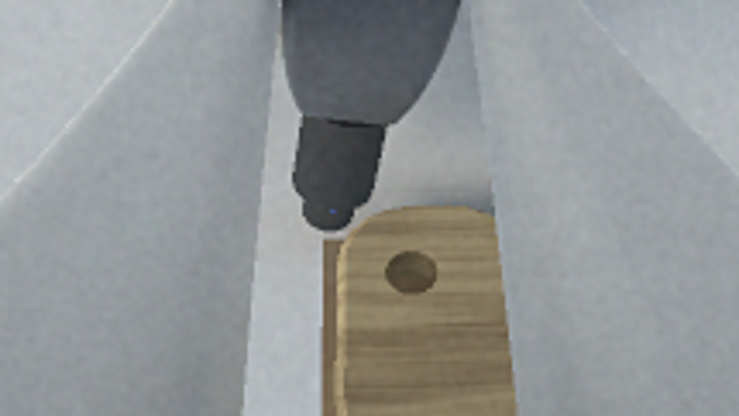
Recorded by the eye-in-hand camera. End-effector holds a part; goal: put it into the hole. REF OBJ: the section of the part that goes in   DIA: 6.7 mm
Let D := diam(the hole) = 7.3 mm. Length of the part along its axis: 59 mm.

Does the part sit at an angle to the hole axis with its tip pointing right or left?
left
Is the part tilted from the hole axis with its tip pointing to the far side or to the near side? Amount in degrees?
7° to the near side
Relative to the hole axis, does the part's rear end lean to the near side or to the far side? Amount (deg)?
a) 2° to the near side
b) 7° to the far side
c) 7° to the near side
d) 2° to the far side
b
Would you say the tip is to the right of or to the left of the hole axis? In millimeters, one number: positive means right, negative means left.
-11
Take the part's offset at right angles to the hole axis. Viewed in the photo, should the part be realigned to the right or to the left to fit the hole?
Right
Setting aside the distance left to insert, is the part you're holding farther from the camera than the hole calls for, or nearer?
Farther
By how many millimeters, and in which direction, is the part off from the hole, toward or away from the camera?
2 mm away from the camera
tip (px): [327, 213]
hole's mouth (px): [411, 272]
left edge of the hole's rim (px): [385, 273]
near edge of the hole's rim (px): [413, 294]
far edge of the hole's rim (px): [410, 250]
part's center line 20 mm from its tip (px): [347, 103]
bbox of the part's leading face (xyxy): [301, 194, 352, 232]
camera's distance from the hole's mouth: 16.3 cm
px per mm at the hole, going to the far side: 6.0
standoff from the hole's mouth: 13 mm
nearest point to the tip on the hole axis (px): [412, 220]
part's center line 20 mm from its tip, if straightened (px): [319, 117]
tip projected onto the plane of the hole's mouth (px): [331, 265]
